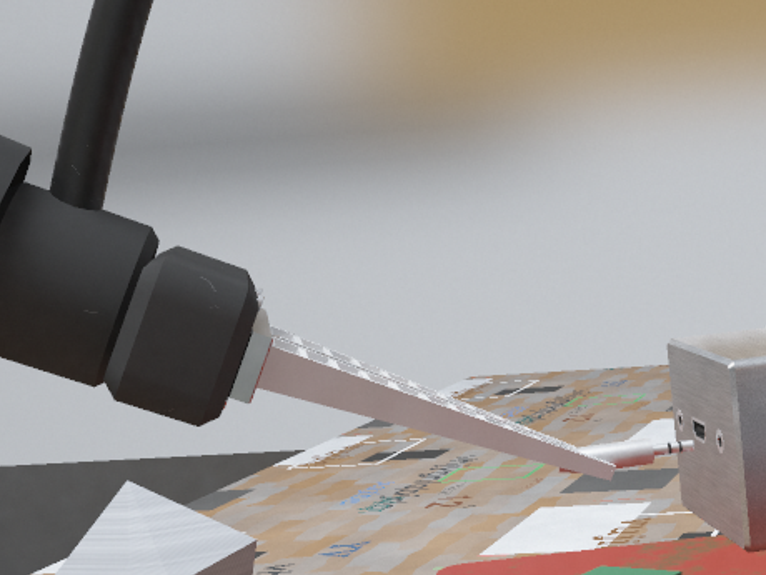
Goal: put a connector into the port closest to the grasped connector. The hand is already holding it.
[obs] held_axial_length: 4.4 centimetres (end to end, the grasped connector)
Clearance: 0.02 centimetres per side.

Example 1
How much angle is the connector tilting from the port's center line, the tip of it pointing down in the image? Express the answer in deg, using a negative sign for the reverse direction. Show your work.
Tip at (693, 445)
30 mm back along its center line: (601, 457)
If it were straight, that would be at (601, 457)
The difference has a component of 0.0 px up in the image
At about 3.21 px/mm, that's 0.0 / 3.21 = 0.0 mm
Its back end leans asin(0.0 / 30) = 0° that way
Final answer: 0
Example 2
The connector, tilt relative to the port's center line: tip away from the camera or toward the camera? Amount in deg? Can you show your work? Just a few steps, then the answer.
If it were straight, the connector would be seen about 76° from end-on
It's seen about 76° from end-on
Its back end leans 76 - 76 = 0°
Final answer: 0°
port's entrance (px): (720, 441)
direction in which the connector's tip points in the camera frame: [0.95, -0.13, 0.30]
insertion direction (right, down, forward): [0.94, -0.13, 0.30]
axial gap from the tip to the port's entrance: 8.7 mm
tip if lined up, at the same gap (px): (693, 445)
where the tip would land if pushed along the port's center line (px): (720, 441)
